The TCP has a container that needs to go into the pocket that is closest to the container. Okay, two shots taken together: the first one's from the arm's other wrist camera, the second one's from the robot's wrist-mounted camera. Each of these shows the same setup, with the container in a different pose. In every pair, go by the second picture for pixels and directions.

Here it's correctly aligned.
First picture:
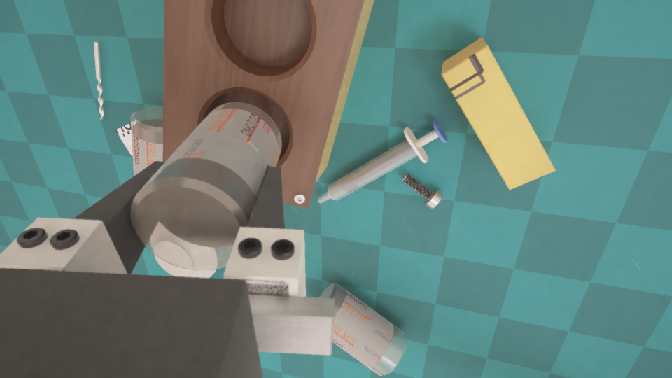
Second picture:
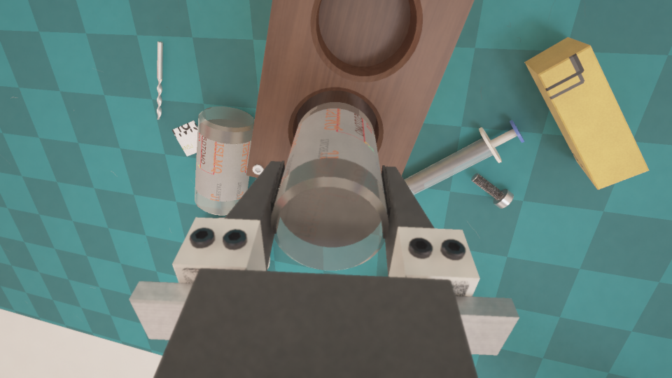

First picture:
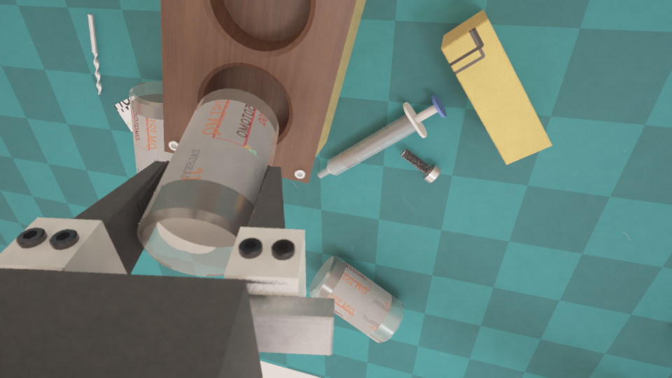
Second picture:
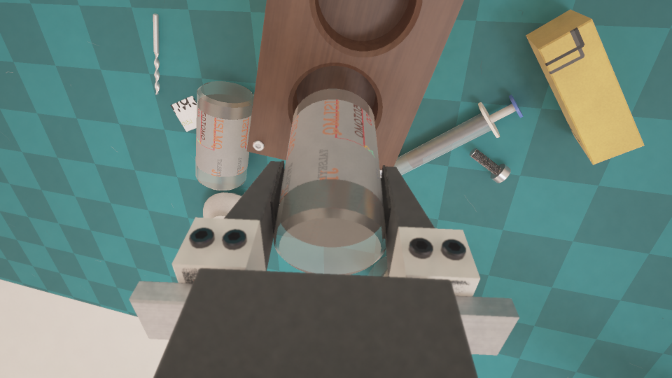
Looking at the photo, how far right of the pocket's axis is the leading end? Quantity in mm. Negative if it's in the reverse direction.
-0.3
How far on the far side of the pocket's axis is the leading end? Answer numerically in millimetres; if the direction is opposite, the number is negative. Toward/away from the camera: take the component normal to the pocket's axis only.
0.0
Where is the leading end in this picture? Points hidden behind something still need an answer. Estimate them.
[333, 122]

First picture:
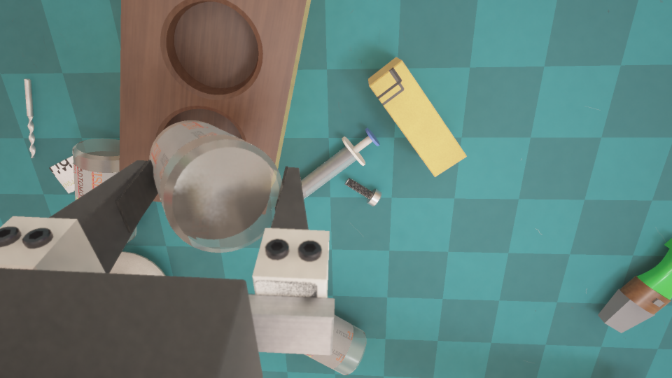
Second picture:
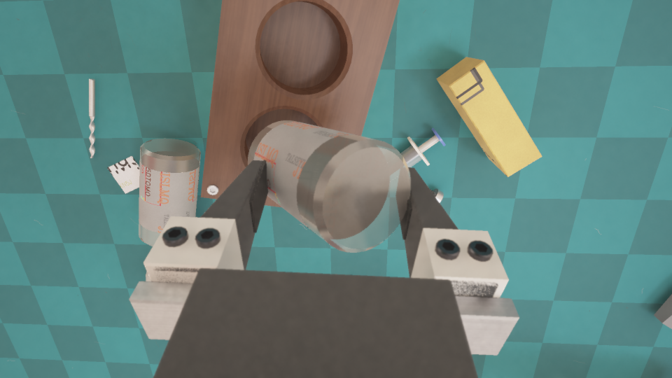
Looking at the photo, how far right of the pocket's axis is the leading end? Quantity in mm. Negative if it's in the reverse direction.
-1.0
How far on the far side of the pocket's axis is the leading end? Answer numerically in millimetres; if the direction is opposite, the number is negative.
-2.5
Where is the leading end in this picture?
[285, 159]
